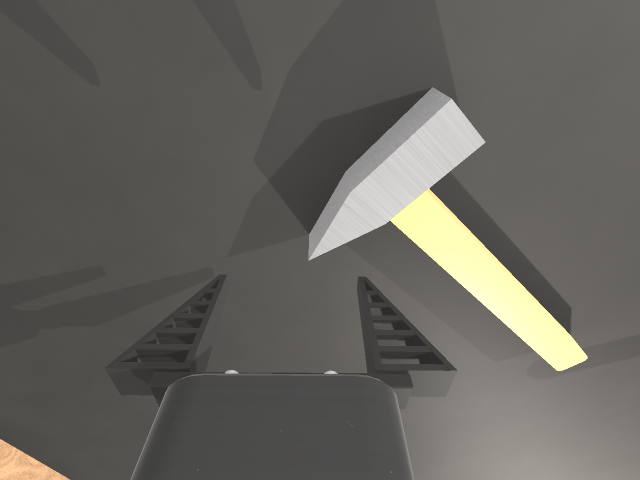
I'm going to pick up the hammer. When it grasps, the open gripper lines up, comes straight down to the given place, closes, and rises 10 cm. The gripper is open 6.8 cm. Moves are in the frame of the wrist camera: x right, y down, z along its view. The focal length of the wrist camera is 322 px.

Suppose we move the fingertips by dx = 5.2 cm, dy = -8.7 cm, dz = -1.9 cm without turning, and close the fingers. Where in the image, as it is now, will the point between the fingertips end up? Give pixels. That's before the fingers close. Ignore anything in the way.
(400, 100)

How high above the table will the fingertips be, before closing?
1.4 cm

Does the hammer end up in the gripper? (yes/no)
no

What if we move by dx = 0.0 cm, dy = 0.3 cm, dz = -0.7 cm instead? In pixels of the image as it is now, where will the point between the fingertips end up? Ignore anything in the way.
(292, 289)

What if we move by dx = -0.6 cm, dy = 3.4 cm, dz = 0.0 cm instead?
(280, 345)
